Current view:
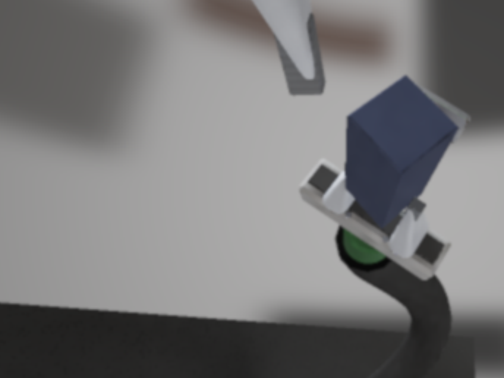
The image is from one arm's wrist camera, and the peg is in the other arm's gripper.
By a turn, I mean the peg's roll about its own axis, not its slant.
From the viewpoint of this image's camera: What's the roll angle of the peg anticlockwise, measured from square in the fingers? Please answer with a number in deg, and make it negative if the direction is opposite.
-15
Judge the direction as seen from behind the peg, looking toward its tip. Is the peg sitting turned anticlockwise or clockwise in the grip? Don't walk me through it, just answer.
anticlockwise
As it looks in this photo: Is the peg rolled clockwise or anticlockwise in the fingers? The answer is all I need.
clockwise
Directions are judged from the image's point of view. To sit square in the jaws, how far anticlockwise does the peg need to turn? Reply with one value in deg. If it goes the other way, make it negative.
15
